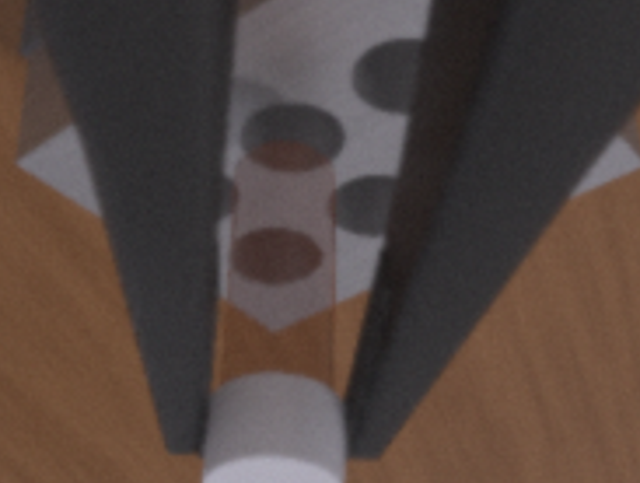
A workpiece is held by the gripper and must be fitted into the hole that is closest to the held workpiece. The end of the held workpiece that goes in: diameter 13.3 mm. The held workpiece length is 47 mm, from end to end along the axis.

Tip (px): [285, 171]
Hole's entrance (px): [292, 138]
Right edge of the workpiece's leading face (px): [331, 172]
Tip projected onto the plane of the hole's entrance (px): [284, 124]

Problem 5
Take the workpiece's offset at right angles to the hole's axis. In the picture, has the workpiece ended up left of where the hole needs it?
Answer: Yes

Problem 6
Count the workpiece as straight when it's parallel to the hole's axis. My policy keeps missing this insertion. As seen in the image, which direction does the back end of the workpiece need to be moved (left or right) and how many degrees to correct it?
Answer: Right, 2.2 degrees

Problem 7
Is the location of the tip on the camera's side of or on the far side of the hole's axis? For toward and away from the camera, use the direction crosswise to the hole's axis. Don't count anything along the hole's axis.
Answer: Camera's side

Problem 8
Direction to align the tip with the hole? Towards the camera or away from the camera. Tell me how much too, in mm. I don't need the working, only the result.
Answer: 2.9 mm away
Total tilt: 2.2°
